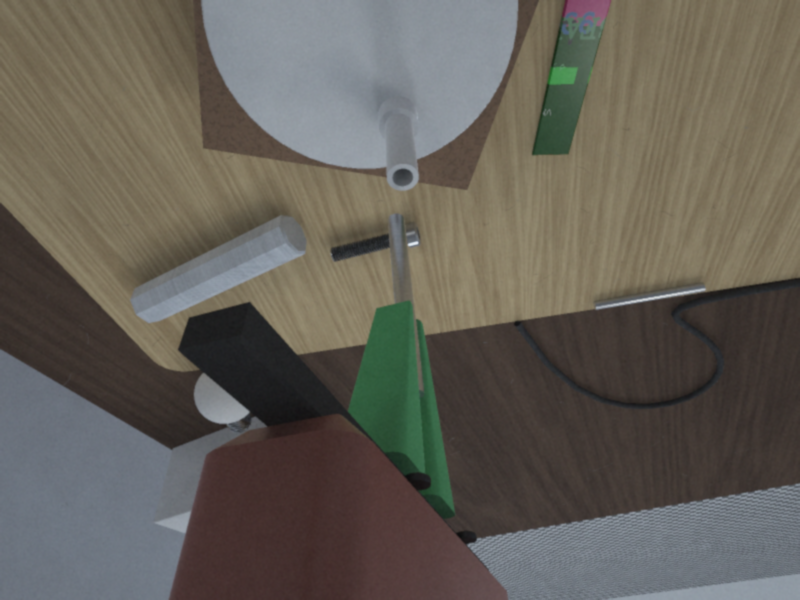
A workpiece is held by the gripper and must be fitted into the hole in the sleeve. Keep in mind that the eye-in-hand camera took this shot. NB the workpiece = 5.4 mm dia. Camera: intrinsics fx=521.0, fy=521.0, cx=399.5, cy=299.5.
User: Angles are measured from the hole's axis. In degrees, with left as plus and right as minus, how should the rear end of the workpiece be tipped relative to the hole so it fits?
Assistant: +2°
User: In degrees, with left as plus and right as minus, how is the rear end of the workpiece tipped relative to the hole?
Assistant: -2°
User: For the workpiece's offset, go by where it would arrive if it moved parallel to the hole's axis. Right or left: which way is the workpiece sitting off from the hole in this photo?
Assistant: left
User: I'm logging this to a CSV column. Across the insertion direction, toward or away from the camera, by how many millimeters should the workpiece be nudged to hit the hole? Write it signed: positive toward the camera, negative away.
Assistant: 11.3
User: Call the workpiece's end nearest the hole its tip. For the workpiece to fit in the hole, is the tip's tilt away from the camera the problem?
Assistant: No
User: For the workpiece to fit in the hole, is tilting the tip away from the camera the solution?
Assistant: Yes
